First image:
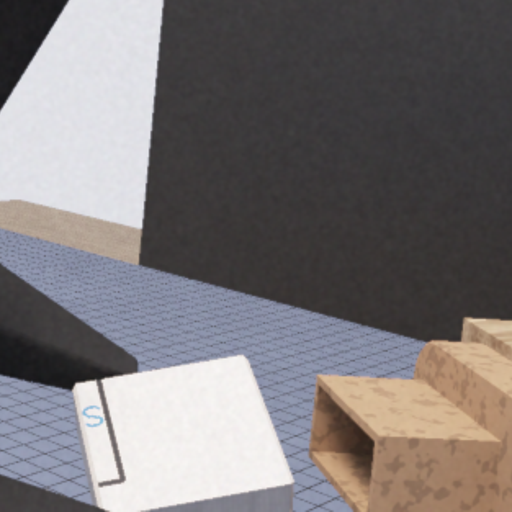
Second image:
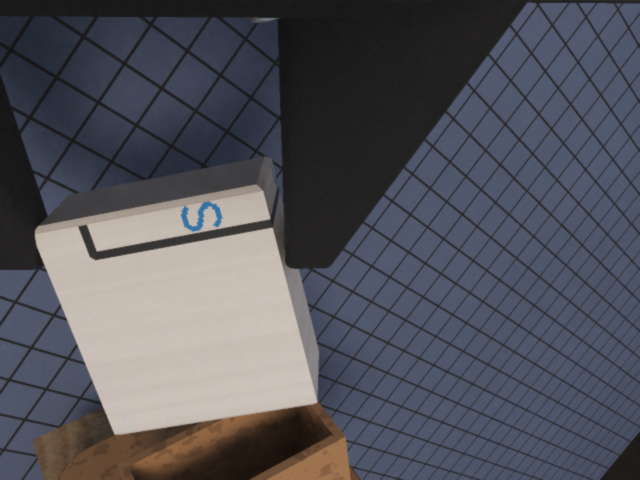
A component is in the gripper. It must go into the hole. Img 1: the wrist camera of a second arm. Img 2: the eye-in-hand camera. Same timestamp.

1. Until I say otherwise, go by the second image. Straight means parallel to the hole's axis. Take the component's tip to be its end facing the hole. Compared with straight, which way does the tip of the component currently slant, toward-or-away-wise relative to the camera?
Toward the camera
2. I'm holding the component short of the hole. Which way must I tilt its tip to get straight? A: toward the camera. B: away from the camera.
B
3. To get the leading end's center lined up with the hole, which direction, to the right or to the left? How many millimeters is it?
left, 1 mm
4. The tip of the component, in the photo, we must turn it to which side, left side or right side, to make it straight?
left
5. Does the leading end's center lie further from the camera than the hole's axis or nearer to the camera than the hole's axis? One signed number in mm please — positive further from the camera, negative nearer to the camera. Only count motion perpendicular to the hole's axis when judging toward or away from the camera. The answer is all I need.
-1
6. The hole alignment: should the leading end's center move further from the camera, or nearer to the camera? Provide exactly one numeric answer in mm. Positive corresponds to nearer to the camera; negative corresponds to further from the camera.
-1
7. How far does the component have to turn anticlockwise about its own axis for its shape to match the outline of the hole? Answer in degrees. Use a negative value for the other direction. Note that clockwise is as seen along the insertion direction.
29
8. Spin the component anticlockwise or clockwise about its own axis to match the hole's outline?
anticlockwise
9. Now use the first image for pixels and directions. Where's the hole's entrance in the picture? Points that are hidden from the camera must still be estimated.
(340, 446)
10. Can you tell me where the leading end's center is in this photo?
(268, 438)
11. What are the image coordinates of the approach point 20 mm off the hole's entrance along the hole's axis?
(246, 442)
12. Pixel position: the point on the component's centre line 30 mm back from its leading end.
(125, 464)
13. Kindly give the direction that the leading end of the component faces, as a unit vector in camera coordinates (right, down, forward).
[0.98, -0.15, 0.09]
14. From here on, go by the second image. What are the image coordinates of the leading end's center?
(222, 395)
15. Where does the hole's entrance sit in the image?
(231, 450)
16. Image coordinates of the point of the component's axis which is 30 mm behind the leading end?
(171, 236)
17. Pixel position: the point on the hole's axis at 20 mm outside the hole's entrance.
(210, 374)
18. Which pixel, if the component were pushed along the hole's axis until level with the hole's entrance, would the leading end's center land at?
(237, 451)
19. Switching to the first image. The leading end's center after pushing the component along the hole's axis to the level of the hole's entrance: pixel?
(339, 441)
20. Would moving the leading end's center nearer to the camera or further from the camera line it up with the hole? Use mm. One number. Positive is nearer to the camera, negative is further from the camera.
1
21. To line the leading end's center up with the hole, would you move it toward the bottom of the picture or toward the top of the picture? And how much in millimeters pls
down, 1 mm
